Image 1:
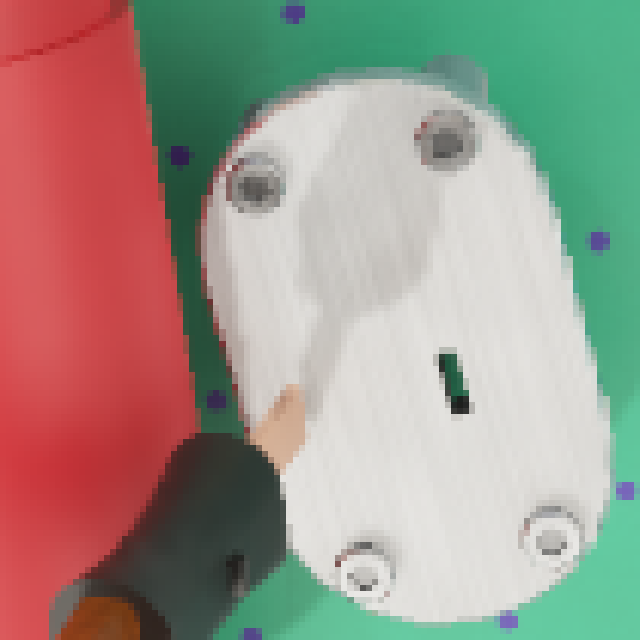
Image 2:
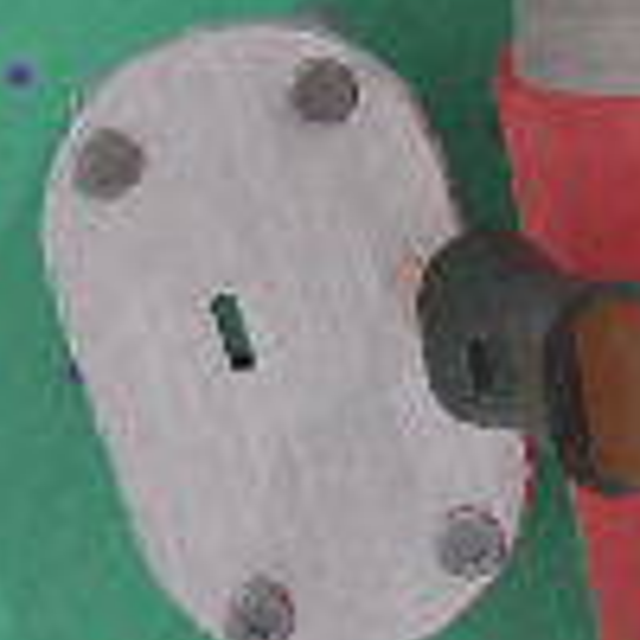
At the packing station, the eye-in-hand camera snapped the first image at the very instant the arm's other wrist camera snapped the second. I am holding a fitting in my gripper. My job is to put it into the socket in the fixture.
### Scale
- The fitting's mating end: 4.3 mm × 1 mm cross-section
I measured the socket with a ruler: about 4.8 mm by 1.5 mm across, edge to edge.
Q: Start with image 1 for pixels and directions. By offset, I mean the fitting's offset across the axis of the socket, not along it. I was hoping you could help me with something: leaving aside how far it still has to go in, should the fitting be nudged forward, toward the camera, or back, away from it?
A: forward
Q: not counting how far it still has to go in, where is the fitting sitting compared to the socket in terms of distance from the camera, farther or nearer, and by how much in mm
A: farther, 3.3 mm
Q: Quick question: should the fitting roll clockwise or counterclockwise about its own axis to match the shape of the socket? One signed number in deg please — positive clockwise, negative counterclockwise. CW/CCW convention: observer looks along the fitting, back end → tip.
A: -10.6
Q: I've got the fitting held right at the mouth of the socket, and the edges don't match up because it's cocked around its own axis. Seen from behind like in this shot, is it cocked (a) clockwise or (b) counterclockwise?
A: a
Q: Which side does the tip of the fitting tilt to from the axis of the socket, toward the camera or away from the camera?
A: Toward
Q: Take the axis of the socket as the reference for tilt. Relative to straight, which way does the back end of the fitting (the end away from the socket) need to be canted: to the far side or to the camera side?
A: Camera side
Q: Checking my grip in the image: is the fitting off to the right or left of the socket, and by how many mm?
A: Left, 10.1 mm
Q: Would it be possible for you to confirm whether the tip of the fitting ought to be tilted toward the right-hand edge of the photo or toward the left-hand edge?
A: It ought to be tilted toward the left-hand edge.
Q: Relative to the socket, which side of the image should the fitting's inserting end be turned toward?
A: Left
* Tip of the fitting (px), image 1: (297, 412)
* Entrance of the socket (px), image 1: (454, 382)
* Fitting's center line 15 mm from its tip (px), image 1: (222, 513)
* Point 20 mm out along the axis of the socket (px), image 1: (446, 494)
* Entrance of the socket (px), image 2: (233, 332)
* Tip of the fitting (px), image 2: (410, 290)
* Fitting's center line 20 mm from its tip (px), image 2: (526, 343)
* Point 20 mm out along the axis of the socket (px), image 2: (240, 445)
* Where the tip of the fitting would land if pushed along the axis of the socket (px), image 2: (408, 284)
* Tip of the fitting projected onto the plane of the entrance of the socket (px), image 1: (299, 405)
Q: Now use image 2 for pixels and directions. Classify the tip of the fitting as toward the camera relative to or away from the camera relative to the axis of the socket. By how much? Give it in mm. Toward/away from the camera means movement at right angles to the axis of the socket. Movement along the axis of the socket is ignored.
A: 1.1 mm toward
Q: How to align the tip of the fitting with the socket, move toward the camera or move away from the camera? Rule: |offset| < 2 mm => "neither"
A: neither
